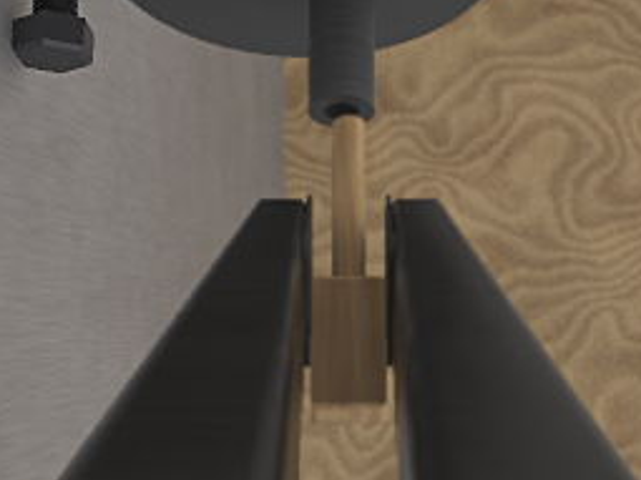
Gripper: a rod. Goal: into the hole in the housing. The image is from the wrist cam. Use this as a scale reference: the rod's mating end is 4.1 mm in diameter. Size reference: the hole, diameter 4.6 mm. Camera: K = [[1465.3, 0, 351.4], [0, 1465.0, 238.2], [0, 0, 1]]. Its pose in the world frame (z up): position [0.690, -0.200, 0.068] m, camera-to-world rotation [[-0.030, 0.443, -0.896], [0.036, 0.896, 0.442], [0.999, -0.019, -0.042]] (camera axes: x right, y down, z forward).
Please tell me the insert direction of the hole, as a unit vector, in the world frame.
[-0.77, -0.64, 0.00]

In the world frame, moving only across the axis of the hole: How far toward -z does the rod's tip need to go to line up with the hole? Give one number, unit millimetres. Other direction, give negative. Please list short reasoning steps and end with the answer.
Move to the right ≈ -0.9 mm, along [-0.03, 0.04, 1.00]
Move away from the viewer ≈ 0.1 mm, along [-0.64, 0.76, -0.05]
z: -0.9 × 1.0 + 0.1 × -0.05 = -0.9 mm
So: 0.9

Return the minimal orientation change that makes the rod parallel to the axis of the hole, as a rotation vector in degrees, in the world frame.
[0, 0, -2]

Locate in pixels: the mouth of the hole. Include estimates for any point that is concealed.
[341, 111]

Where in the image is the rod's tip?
[348, 120]

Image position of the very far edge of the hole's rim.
[341, 120]

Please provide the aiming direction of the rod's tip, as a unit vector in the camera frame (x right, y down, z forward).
[0.00, -0.93, 0.37]

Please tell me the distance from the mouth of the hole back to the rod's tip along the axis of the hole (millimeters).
1.3

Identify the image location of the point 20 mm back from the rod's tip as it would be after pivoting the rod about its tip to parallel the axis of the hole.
[348, 264]

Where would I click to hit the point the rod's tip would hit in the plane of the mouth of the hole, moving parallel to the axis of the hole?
[348, 111]
